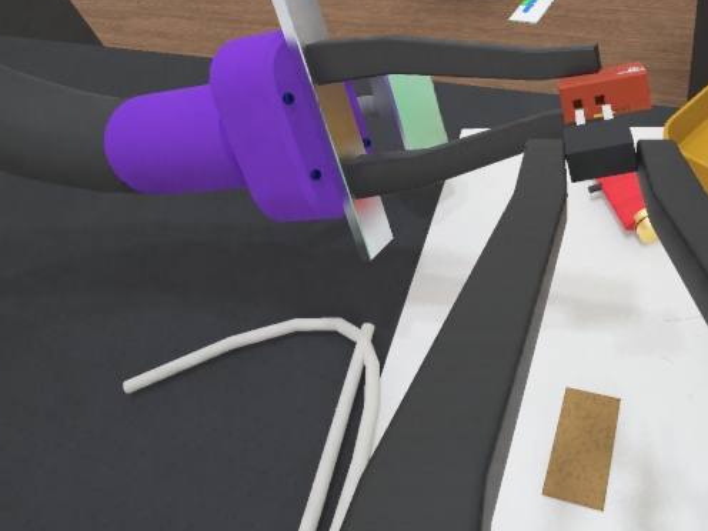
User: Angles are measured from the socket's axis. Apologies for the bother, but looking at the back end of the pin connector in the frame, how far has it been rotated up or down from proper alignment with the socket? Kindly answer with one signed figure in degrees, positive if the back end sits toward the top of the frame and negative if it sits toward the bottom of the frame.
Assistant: -10°
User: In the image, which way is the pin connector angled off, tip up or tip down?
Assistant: Tip up
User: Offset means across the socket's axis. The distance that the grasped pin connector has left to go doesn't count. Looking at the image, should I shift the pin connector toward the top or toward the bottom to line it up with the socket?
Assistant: Shift it toward the bottom of the image.
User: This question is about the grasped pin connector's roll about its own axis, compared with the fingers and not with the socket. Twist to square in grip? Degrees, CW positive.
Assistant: +12°
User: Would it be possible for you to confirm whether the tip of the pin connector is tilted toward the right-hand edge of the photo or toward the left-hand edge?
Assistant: It is tilted toward the left-hand edge.
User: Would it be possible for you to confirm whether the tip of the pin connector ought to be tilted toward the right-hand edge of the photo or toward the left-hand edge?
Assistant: It ought to be tilted toward the right-hand edge.
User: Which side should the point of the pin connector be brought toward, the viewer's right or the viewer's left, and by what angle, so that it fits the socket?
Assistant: The viewer's right, 2°
